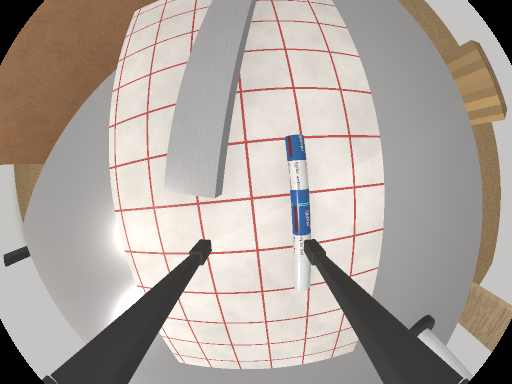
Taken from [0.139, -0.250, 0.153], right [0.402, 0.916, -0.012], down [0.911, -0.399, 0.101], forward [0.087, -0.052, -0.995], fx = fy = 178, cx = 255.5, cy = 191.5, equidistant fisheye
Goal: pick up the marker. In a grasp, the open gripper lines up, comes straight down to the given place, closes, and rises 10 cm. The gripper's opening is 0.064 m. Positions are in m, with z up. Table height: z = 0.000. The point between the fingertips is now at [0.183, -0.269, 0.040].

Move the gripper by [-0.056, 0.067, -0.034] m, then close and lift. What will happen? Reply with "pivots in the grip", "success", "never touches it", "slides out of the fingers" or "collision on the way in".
success
